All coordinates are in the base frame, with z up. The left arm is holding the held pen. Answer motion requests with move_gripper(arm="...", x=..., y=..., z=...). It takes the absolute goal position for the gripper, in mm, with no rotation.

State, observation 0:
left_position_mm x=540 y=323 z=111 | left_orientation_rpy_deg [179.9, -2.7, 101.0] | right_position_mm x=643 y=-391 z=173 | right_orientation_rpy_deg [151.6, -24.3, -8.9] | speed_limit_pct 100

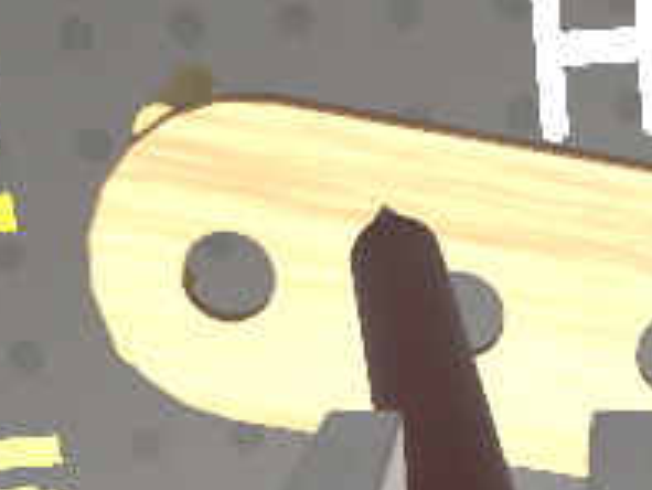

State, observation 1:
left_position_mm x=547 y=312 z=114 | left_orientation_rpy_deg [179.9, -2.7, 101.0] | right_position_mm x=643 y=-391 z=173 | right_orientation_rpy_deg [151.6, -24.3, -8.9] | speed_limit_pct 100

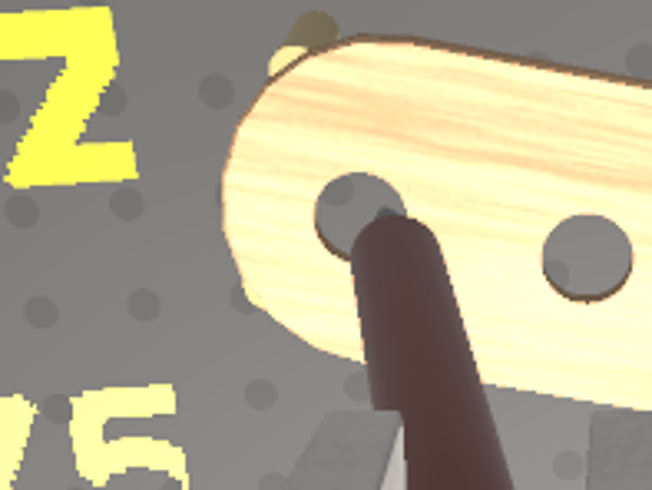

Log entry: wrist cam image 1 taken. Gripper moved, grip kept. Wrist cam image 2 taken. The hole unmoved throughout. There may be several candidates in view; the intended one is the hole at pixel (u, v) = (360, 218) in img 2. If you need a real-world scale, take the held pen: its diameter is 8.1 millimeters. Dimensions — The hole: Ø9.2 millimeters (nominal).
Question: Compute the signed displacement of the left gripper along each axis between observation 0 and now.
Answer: x=7 y=-11 z=3

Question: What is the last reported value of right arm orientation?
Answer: [151.6, -24.3, -8.9]
